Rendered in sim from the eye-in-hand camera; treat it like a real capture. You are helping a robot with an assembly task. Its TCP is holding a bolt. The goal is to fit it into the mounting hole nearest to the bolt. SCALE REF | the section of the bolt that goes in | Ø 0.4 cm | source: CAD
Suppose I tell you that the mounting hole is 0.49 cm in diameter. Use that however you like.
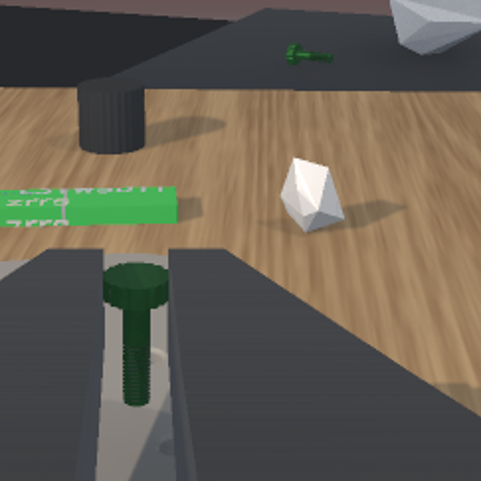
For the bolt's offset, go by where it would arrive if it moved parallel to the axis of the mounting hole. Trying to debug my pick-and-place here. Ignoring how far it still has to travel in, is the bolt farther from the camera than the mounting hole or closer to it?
Farther
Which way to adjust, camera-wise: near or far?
Near.
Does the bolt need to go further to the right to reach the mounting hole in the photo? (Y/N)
Y
